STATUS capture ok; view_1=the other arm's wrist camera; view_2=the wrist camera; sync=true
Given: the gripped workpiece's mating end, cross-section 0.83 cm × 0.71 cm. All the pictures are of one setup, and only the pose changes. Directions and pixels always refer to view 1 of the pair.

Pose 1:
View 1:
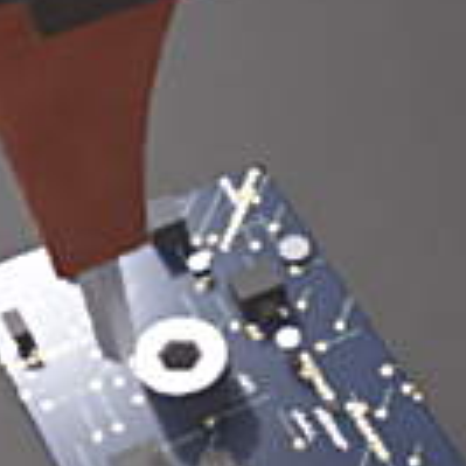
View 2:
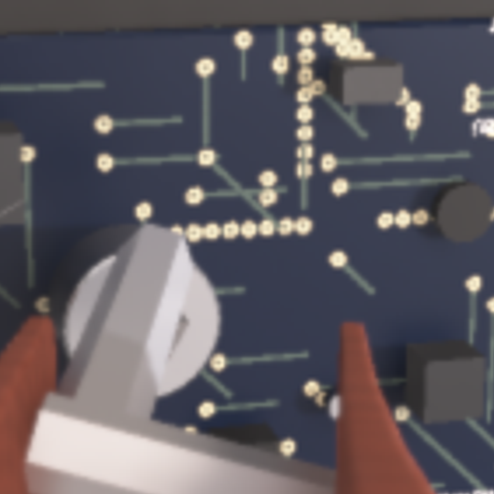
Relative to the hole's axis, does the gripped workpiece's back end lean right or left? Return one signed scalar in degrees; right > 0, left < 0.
2.4
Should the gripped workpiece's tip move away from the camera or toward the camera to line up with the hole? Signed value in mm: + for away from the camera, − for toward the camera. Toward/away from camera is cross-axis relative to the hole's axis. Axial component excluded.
2.5
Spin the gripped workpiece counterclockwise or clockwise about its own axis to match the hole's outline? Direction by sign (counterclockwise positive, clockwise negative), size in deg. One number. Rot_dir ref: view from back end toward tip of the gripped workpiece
14.9
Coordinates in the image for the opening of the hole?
[180, 354]

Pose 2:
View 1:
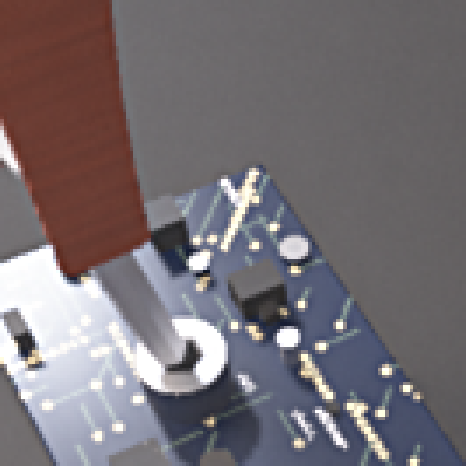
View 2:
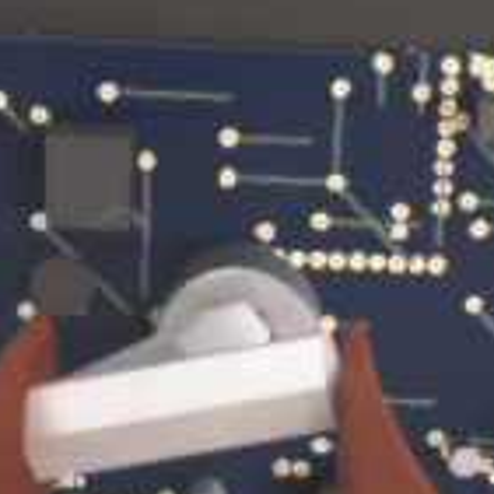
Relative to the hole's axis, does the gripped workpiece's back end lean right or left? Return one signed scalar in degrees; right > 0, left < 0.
-8.1
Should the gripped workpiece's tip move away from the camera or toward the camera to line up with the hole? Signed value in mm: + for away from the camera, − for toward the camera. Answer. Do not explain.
0.6
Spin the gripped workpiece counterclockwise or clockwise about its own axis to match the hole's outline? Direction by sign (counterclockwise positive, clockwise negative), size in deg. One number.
-15.3
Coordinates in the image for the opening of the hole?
[180, 354]
